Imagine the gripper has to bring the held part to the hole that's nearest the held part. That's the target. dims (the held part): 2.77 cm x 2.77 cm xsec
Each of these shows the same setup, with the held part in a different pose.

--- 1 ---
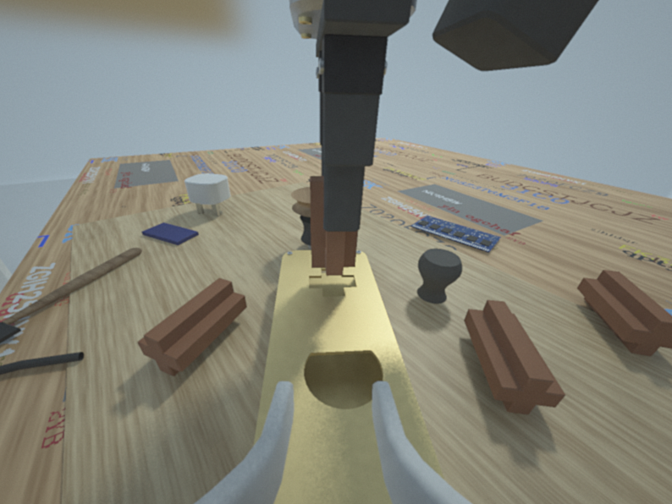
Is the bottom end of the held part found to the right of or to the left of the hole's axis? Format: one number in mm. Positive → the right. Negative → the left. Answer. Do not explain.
0.0
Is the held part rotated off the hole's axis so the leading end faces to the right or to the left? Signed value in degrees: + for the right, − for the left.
0
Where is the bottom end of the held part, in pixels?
(332, 263)
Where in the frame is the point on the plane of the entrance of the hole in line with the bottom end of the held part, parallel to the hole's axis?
(332, 281)

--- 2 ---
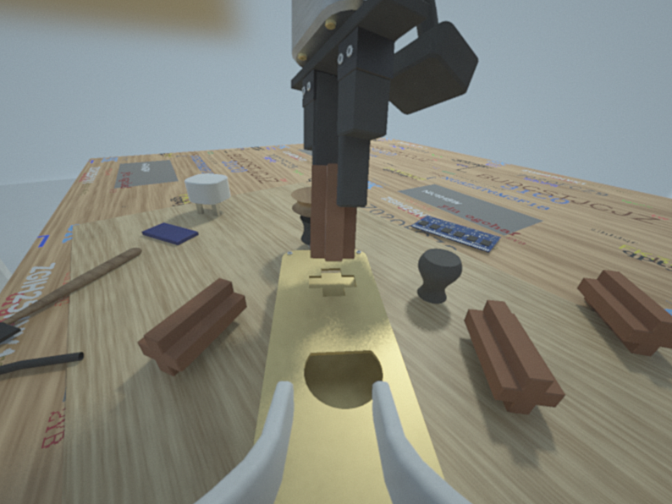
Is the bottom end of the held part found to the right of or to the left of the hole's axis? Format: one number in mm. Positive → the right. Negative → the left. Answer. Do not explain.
-0.7
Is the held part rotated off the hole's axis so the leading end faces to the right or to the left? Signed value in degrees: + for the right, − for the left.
0
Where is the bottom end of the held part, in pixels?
(331, 257)
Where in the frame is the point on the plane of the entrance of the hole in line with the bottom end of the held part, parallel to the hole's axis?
(331, 281)

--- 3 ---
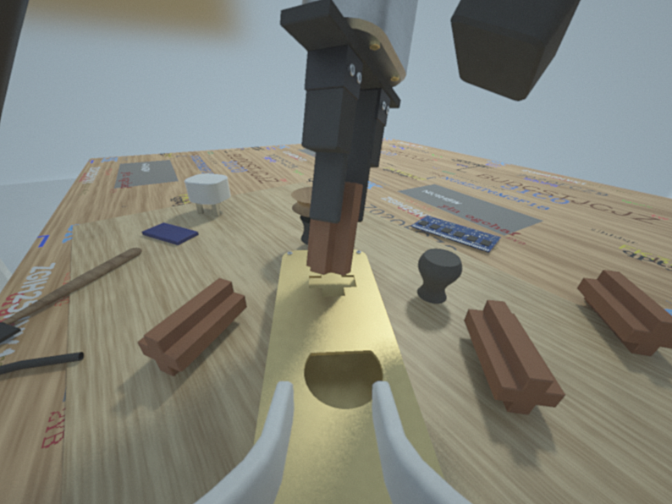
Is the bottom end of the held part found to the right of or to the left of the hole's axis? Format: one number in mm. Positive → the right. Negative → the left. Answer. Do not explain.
-3.0
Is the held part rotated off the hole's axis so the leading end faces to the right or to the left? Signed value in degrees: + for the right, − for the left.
-5
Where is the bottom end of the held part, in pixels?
(328, 269)
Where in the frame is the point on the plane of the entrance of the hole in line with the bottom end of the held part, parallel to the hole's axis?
(327, 283)

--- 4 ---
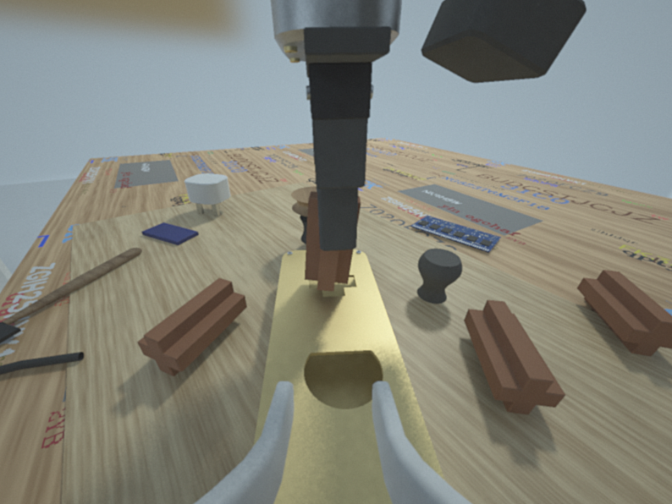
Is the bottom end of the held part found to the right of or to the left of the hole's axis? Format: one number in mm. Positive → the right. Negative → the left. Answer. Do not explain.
-3.9
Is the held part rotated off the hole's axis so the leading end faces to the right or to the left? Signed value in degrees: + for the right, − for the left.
-4
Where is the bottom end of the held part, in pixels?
(326, 277)
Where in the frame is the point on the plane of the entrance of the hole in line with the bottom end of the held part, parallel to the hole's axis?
(326, 284)

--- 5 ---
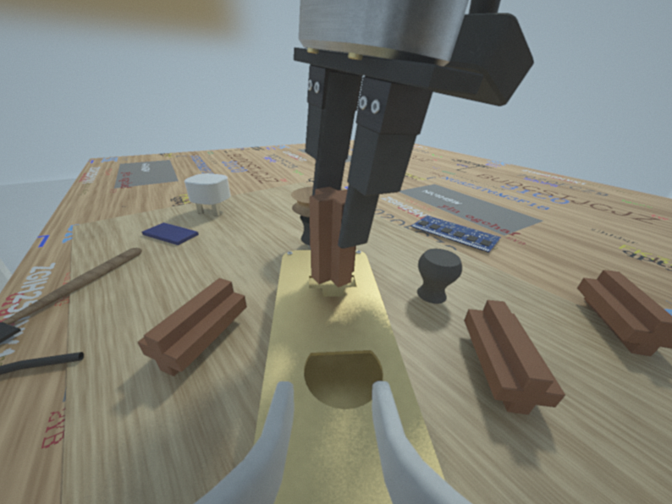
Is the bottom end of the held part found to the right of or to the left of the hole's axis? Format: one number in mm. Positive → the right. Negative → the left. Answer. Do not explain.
0.3
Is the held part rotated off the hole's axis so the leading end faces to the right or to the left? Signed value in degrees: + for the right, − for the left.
0
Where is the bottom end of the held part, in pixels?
(333, 274)
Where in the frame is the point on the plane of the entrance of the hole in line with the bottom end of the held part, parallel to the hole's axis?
(332, 280)

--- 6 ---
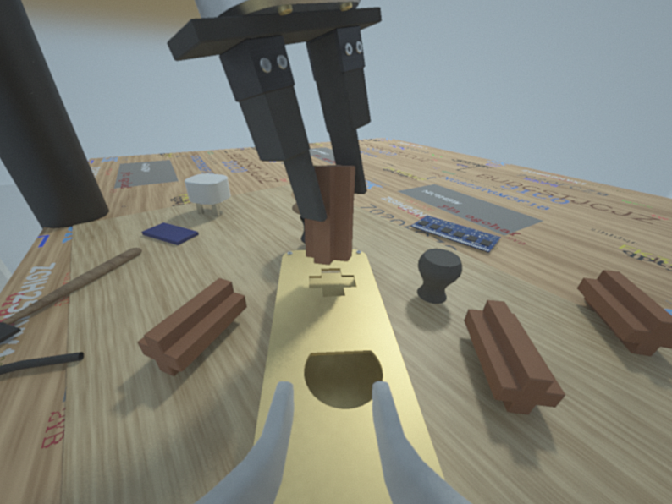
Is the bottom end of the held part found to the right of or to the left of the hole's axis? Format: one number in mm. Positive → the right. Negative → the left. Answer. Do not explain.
-2.6
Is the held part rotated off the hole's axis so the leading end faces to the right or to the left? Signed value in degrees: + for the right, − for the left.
1
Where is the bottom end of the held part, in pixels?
(329, 257)
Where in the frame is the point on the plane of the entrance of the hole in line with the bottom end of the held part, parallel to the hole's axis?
(328, 281)

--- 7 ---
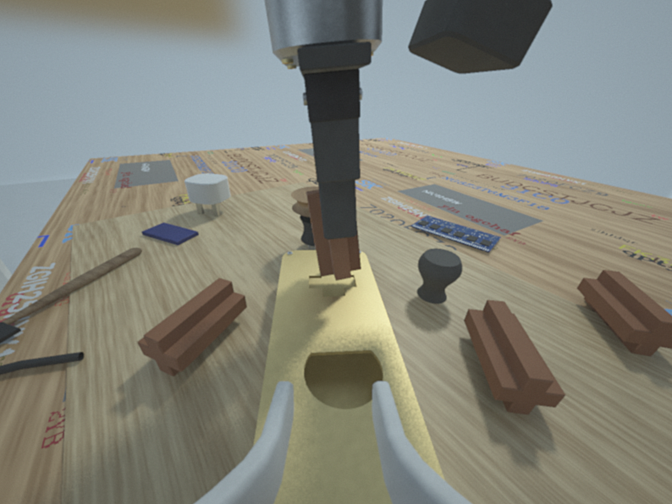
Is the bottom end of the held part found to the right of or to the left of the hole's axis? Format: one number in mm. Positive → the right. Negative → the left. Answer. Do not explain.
4.9
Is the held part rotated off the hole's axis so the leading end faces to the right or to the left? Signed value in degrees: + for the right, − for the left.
9
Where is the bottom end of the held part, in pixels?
(339, 270)
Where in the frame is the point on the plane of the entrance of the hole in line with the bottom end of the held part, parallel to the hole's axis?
(339, 276)

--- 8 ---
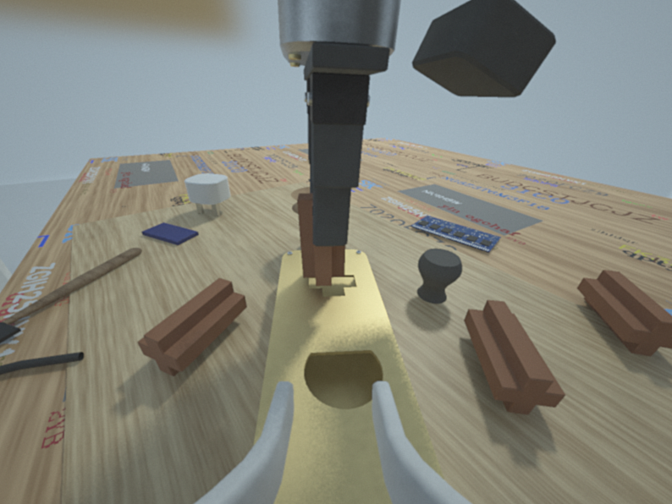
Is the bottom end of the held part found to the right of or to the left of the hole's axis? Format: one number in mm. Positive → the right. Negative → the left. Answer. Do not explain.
-5.8
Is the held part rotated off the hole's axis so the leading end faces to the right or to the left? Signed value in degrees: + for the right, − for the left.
2
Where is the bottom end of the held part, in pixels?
(323, 273)
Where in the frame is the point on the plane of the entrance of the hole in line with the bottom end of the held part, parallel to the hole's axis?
(323, 277)
